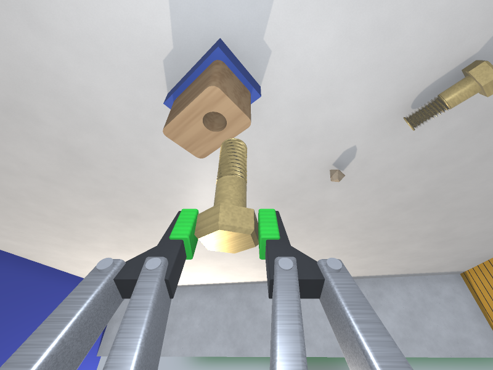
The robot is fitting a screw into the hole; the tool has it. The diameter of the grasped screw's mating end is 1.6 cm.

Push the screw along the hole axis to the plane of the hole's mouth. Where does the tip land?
x=235, y=117
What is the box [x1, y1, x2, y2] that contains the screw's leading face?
[221, 138, 246, 156]
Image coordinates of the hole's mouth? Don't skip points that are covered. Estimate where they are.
x=214, y=122
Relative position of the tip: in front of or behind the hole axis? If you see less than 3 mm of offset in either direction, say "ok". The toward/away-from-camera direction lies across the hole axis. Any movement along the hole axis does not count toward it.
in front
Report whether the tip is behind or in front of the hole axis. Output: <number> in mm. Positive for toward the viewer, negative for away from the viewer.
6.0
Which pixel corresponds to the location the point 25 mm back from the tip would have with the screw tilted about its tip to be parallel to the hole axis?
x=231, y=180
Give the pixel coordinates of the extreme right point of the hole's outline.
x=226, y=123
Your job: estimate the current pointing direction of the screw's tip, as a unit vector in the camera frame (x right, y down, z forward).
[0.00, -0.78, 0.62]
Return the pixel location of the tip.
x=233, y=147
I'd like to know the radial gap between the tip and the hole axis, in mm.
15.1
